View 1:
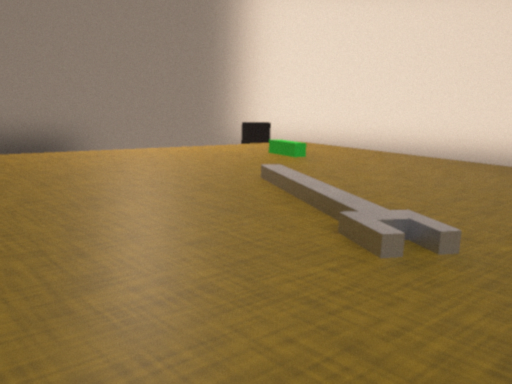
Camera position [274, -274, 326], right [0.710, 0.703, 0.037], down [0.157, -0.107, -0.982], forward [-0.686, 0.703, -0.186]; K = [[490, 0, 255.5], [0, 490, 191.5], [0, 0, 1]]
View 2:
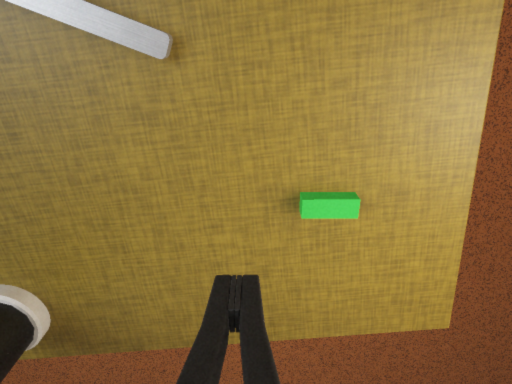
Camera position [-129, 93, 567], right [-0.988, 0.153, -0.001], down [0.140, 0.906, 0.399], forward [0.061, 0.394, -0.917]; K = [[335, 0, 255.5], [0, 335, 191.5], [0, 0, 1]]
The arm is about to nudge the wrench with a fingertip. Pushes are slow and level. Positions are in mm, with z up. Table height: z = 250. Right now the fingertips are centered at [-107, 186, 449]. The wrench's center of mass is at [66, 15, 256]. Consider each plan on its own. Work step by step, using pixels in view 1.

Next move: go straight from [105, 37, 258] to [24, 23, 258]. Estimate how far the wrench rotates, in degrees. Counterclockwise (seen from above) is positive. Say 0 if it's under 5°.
Center of mass: [327, 198]
Path: [391, 201] to [291, 186]
Looking along the push, its line passes 15 mm right of the center of mass.
Pushing on the right turns it counterclockwise.
Answer: 13

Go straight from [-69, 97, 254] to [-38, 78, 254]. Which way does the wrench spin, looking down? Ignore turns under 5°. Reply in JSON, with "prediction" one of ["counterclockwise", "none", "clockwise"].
Center of mass: [327, 198]
Path: [269, 169] to [279, 175]
The line of the push goes through the center of mass.
That leaves almost no lever to turn it.
Answer: {"prediction": "none"}
